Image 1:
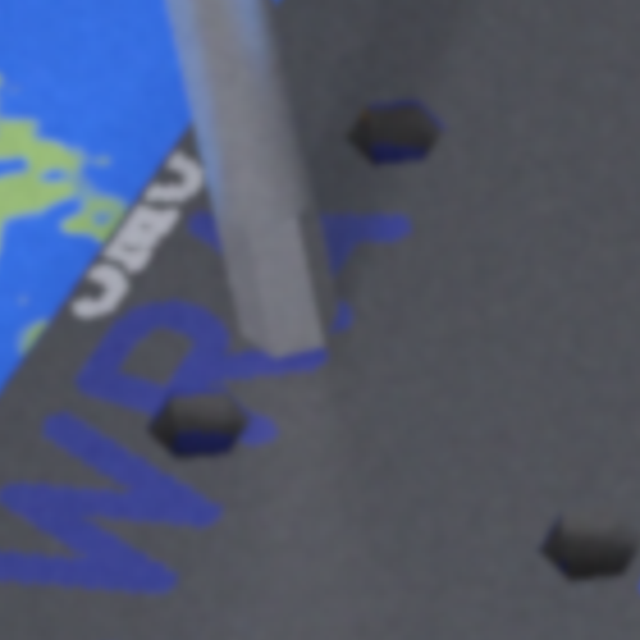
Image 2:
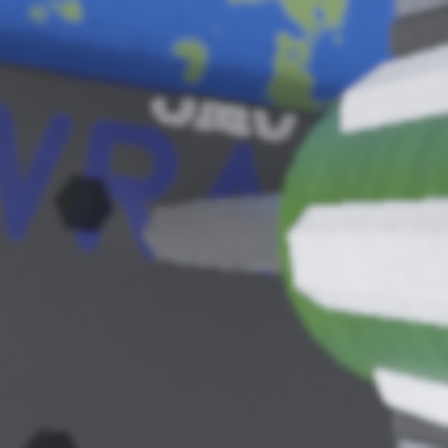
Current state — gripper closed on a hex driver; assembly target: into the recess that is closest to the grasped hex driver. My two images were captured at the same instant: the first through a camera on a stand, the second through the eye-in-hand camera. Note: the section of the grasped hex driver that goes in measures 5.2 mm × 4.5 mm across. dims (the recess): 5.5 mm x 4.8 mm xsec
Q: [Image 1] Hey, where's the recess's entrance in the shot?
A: [199, 423]
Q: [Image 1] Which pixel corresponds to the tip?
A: [291, 327]
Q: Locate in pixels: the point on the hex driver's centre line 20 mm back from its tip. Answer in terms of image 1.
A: [231, 52]
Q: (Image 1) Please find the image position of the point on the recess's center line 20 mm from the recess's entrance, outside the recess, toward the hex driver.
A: [156, 156]
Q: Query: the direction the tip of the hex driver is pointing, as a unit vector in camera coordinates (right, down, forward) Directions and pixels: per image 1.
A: [-0.01, 0.69, 0.72]
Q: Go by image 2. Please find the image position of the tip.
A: [171, 233]
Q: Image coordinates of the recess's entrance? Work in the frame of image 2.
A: [85, 203]
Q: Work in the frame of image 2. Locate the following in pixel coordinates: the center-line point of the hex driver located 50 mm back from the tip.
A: [291, 233]
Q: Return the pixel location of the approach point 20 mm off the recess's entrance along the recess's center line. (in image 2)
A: [112, 217]
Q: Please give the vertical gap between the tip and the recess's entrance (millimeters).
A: 0 mm
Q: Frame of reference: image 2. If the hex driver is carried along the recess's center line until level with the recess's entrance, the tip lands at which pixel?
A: [170, 233]
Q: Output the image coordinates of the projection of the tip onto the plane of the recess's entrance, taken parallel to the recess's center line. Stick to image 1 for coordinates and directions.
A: [292, 331]
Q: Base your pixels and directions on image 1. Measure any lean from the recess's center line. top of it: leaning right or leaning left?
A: left
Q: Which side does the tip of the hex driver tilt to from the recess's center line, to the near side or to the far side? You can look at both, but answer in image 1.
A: near side
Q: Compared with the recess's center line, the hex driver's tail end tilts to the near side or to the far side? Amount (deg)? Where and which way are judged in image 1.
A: far side, 2°
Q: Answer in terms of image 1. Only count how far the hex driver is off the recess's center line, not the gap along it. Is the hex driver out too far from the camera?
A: Yes
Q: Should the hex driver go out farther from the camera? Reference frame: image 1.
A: No
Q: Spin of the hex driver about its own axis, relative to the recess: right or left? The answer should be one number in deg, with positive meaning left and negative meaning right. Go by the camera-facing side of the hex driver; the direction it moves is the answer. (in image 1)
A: -8
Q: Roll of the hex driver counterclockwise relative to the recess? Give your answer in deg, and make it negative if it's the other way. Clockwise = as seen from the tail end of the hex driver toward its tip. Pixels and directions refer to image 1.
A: 8
